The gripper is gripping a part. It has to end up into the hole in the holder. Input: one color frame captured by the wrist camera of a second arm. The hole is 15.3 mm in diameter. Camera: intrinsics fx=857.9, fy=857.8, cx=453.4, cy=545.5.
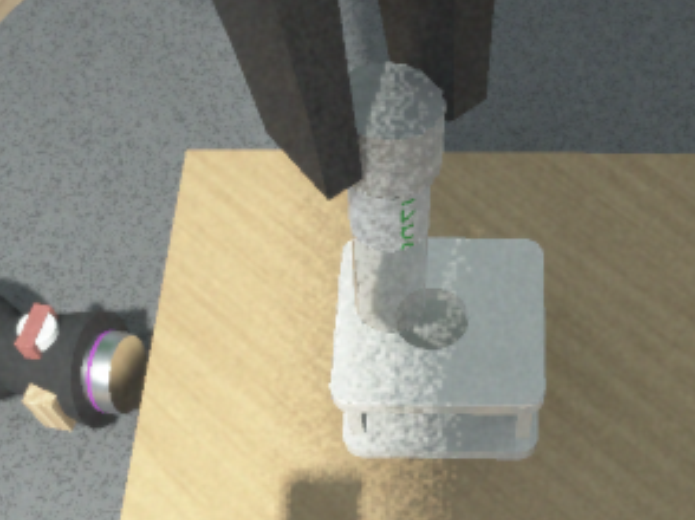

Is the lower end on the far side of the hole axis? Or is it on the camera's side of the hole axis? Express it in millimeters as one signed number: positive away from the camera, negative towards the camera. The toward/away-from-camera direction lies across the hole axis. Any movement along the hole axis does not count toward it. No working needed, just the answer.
-5.3
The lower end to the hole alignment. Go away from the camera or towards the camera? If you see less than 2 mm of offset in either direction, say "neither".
away
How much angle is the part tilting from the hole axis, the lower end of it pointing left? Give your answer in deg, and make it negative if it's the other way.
5
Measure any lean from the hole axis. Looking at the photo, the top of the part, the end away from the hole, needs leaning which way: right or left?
left
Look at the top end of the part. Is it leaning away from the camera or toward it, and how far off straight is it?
Away from the camera, 3 degrees
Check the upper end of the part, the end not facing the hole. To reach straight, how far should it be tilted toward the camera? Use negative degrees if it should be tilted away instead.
3°
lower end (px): (390, 307)
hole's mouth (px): (431, 318)
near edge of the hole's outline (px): (434, 349)
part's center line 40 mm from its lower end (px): (388, 127)
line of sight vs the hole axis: 36°
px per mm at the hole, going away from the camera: 4.1
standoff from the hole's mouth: 11.7 mm
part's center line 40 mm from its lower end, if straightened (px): (367, 139)
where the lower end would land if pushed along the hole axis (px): (394, 343)
